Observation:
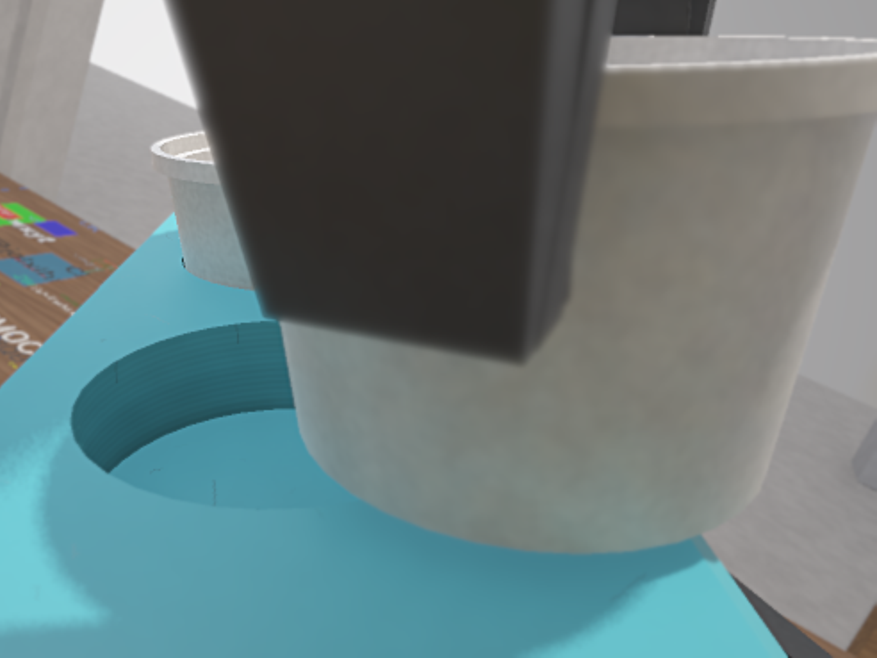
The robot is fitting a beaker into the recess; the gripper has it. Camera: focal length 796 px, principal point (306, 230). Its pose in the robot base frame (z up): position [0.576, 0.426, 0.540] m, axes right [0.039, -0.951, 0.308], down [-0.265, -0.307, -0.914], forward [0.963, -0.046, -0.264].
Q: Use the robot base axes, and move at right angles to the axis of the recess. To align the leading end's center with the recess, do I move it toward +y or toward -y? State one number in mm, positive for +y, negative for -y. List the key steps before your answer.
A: Move to the right ≈ -15.8 mm, along [-0.07, -0.94, 0.33]
Move further from the camera ≈ 6.6 mm, along [1.00, -0.07, -0.01]
y: -15.8 × -0.94 + 6.6 × -0.07 = 14.4 mm
Answer: 14.4
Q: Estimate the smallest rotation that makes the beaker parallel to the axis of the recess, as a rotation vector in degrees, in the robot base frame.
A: [1, 1, 0]
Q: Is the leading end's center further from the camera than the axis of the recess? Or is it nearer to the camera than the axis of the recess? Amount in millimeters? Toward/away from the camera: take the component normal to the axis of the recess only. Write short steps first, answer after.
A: Leading end at (516, 411), recess at (282, 391)
Gap along the axis ≈ 2.2 mm
Pushed straight in, it lands at (514, 443)
Its miss has a component of 44.9 px nearer to the camera
Scale that way ≈ 6.75 px/mm
Offset = 44.9 / 6.75 = 6.7 mm
Answer: nearer, 6.7 mm
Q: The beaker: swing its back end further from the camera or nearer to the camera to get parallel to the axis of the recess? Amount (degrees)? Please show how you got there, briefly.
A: If it were straight, the beaker would be seen about 64° from end-on
It's seen about 63° from end-on
Its back end leans 64 - 63 = 1° nearer to the camera, so its leading end points further from the camera
Answer: further, 1°
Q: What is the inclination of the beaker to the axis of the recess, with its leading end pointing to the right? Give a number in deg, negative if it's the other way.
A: 0
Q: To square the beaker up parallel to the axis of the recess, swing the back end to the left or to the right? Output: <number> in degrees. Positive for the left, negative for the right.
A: 0
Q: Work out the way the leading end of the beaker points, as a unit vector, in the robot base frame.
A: [-0.01, -0.34, -0.94]
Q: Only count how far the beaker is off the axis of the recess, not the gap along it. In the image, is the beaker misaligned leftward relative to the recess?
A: No
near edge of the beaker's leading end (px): (560, 552)
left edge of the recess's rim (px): (85, 385)
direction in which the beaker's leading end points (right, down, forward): [0.03, 0.97, 0.26]
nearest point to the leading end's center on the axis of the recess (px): (282, 363)
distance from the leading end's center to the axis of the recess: 17.1 mm
